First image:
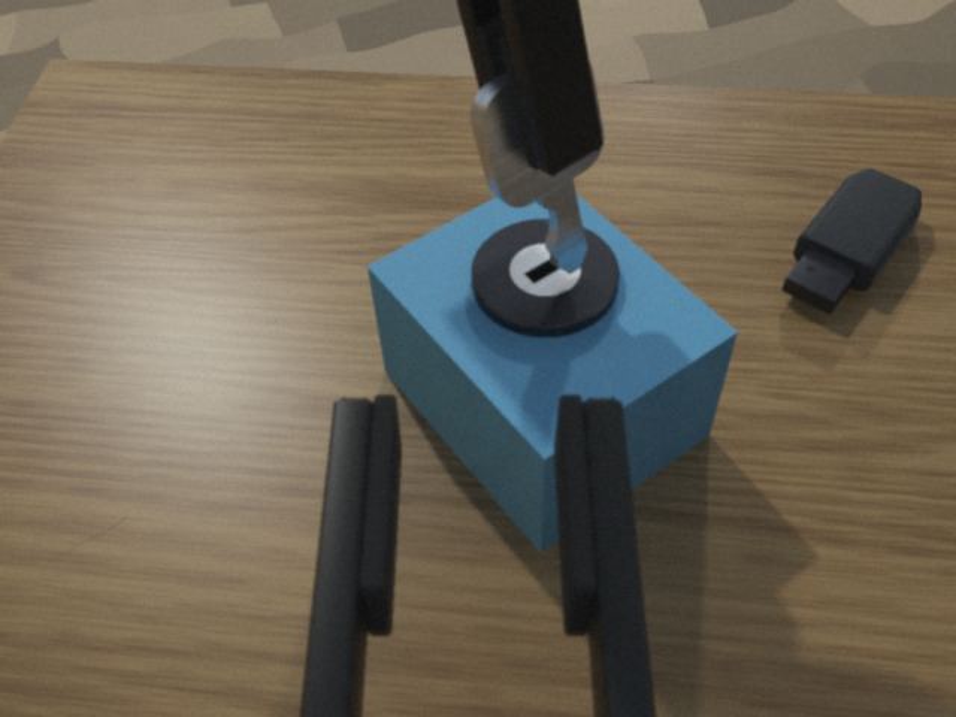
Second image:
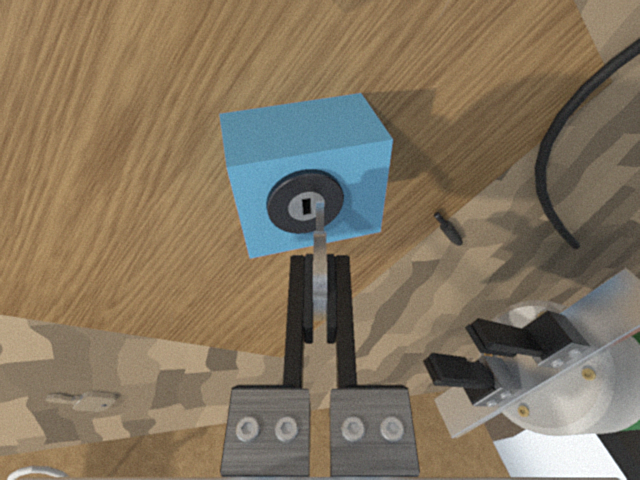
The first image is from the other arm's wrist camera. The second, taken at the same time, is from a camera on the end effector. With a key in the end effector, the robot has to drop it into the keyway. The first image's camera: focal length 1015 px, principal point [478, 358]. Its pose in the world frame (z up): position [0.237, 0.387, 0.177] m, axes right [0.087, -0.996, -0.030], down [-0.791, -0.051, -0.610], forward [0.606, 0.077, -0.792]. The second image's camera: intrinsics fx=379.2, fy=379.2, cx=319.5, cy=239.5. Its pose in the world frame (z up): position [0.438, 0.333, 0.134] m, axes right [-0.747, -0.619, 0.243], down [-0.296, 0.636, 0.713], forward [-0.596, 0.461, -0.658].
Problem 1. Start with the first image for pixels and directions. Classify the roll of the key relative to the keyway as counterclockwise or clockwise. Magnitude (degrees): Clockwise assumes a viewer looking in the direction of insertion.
Clockwise, 1°
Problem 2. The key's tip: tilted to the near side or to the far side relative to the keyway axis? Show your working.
If it were straight, the key would be seen about 43° from end-on
It's seen about 52° from end-on
Its rear end leans 52 - 43 = 9° to the far side, so its tip points to the near side
=> Near side
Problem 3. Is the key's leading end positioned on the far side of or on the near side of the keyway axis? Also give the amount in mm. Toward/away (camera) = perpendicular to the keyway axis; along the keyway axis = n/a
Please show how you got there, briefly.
The first image: tip at [570, 268], keyway at [545, 269]
The second image: tip at [319, 203], keyway at [306, 206]
Let g be the gap along the axis, d the offset away from the first image's camera, and s the offset to the right in the first image
s ≈ 4.6 mm
In the first image it looks 0.3 mm out along the axis: 0.68 g + 0.74 d - 0.01 s = 0.3
In the second image it looks 0.5 mm out along the axis: 0.69 g - 0.57 d - 0.45 s = 0.5
Solving: g = 2.3 mm, d = -1.7 mm
=> Near side, 1.7 mm
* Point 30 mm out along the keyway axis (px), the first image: [549, 144]
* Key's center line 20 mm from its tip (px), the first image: [550, 177]
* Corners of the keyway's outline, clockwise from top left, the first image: [523, 273], [555, 255], [566, 265], [534, 284]
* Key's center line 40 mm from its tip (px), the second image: [319, 307]
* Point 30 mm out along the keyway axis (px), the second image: [328, 272]
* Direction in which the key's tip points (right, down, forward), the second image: [0.00, -0.78, 0.62]
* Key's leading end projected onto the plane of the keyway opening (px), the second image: [318, 199]
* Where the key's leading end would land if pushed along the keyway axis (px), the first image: [569, 277]
